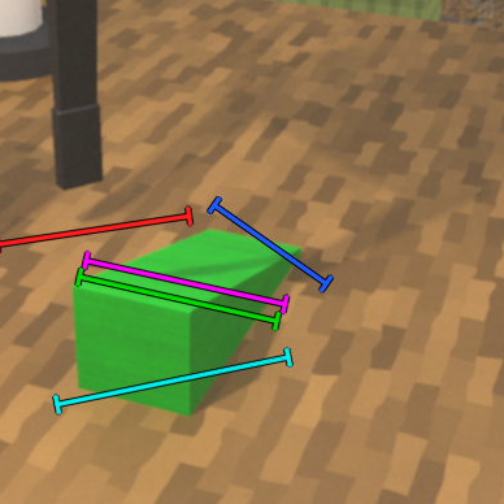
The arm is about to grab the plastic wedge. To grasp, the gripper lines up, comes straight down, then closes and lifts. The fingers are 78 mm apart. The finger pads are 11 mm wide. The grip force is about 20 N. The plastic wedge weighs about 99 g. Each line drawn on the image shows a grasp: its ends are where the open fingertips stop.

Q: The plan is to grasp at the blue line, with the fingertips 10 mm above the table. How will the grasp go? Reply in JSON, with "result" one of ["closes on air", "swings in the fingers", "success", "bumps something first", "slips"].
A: {"result": "slips"}
